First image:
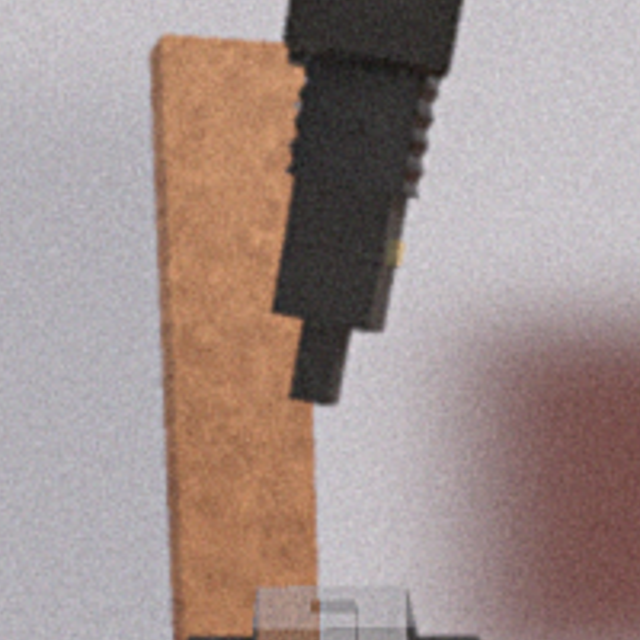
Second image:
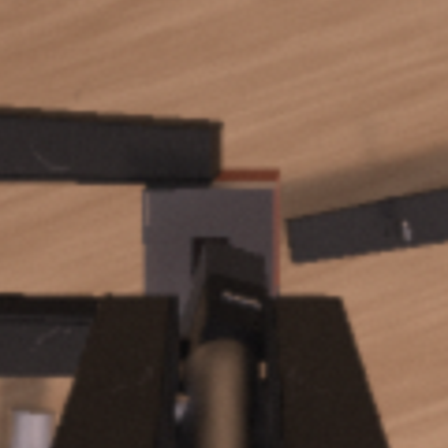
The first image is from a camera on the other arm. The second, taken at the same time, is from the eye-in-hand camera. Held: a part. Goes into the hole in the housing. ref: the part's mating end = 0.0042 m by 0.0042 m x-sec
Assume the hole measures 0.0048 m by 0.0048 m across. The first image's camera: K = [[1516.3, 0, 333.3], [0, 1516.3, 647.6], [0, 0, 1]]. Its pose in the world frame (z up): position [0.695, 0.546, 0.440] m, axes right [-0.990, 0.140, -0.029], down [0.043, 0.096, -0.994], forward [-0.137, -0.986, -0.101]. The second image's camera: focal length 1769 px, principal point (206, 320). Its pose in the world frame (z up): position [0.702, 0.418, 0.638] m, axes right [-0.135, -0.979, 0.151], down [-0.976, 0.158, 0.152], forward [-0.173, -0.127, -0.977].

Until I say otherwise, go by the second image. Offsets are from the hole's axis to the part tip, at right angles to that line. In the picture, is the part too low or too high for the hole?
It's too high in the picture.
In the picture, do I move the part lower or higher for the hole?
Move it lower in the picture.
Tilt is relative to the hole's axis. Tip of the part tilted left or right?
Left
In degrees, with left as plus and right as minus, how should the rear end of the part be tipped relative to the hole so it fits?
+2°
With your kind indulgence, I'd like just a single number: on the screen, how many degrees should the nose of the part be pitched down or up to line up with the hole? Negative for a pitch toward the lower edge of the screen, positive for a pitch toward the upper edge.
-11°
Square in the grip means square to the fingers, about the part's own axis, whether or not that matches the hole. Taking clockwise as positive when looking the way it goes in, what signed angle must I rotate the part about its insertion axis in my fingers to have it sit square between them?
-16°
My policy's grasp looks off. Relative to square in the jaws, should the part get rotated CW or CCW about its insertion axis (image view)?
CCW
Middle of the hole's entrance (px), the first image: (333, 606)
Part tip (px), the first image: (313, 402)
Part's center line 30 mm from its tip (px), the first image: (368, 95)
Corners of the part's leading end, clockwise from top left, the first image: (287, 398), (300, 397), (338, 405), (327, 407)
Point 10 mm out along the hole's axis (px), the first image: (333, 512)
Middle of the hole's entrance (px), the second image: (210, 256)
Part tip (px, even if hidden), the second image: (221, 266)
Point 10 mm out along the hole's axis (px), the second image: (207, 269)
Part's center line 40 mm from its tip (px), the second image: (220, 415)
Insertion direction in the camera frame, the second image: [0.04, -0.18, 0.98]
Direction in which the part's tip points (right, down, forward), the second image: [0.01, -0.36, 0.93]
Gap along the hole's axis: 21.0 mm
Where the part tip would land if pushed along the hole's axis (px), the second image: (228, 240)
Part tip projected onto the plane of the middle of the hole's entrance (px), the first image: (314, 600)
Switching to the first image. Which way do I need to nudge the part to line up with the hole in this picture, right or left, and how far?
Right, 2.0 mm
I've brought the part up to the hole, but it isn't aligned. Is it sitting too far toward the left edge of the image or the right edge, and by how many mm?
The left edge, 2.0 mm
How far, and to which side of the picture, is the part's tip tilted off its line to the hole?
11° to the left
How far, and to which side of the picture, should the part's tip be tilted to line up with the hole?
11° to the right
